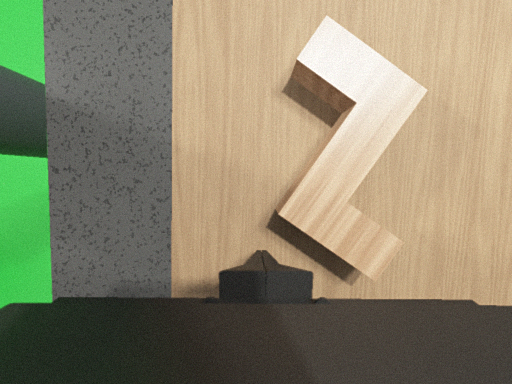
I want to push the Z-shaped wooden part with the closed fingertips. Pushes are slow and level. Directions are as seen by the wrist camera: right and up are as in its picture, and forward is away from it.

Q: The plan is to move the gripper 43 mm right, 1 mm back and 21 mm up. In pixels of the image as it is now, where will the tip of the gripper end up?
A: (342, 217)

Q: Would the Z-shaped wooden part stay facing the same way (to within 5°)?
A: No.

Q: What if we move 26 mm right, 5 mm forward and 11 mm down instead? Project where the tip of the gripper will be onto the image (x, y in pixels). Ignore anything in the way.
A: (308, 273)
